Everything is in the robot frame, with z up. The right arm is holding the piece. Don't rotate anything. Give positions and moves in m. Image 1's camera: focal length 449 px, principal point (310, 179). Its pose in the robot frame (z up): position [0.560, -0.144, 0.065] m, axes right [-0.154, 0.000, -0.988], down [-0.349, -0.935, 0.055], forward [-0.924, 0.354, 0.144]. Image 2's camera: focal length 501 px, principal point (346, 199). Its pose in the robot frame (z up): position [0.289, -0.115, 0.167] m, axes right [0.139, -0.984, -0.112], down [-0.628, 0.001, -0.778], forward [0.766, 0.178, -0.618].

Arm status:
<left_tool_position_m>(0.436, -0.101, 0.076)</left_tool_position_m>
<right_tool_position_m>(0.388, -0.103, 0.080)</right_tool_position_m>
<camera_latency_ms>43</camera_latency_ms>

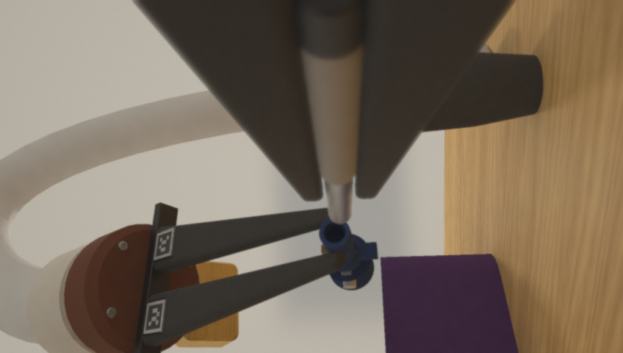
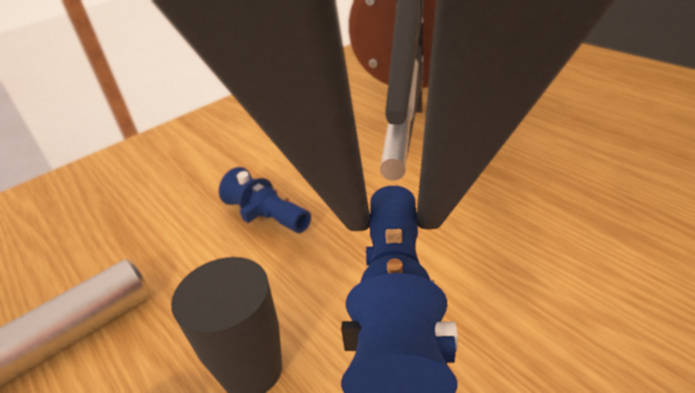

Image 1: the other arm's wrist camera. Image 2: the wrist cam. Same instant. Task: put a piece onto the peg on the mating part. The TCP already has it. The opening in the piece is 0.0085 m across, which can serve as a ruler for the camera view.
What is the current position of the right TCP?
(0.388, -0.103, 0.080)

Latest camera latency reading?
43 ms

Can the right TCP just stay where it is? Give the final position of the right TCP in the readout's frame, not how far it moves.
(0.388, -0.103, 0.080)

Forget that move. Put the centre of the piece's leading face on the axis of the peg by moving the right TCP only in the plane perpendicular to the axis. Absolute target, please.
(0.388, -0.101, 0.078)
